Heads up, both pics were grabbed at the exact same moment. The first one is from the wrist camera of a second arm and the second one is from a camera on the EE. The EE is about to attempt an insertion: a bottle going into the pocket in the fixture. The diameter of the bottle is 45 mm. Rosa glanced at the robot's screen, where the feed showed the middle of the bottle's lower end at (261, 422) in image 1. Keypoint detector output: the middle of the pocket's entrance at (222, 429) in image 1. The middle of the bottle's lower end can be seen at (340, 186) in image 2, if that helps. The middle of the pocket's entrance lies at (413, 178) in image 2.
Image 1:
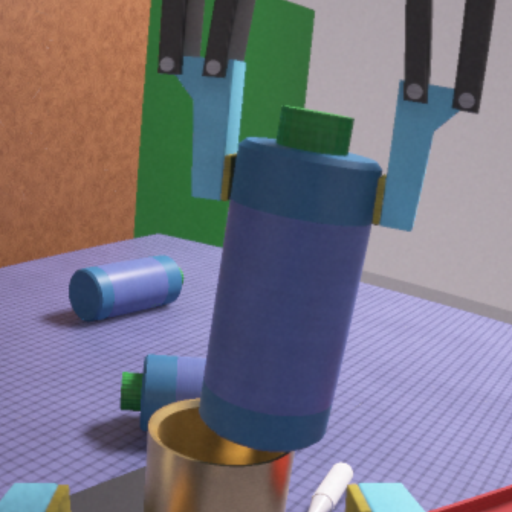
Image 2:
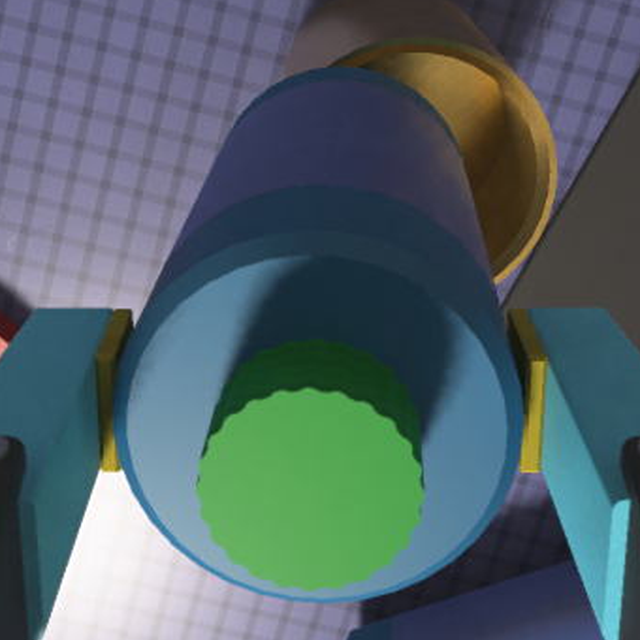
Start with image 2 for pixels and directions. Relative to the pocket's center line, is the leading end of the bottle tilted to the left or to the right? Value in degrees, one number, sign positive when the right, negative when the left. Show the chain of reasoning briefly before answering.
Leading end at (340, 186)
50 mm back along its center line: (330, 284)
If it were straight, that would be at (348, 284)
The difference has a component of 17.8 px to the left
At about 6.99 px/mm, that's 17.8 / 6.99 = 2.5 mm
Its rear end leans asin(2.5 / 50) = 3° that way, so its leading end points to the right
Answer: 3
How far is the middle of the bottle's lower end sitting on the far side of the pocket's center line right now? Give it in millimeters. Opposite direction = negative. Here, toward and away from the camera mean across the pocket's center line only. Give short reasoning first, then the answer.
Image 2: leading end at (340, 186), pocket at (413, 178)
Image 1: leading end at (261, 422), pocket at (222, 429)
Let g be the gap along the axis, d the offset away from image 2's camera, and s the offset to the right in image 2
s ≈ -13.5 mm
In image 2 it looks -2.4 mm out along the axis: 0.28 g + 0.95 d + 0.1 s = -2.4
In image 1 it looks 3.9 mm out along the axis: 0.89 g + 0.45 d + 0.03 s = 3.9
Solving: g = 6.3 mm, d = -3.0 mm
Answer: -3.0
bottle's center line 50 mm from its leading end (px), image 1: (287, 286)
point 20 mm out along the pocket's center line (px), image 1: (228, 378)
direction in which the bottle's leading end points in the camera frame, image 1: [-0.13, 0.88, 0.45]
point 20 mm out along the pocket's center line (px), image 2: (423, 210)
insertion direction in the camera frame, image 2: [0.00, -0.29, 0.96]
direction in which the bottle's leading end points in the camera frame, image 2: [0.05, -0.30, 0.95]
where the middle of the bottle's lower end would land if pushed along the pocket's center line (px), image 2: (340, 177)
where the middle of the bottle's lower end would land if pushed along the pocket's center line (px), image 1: (259, 438)
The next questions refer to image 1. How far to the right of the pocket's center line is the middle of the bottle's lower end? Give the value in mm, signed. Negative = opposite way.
13.4
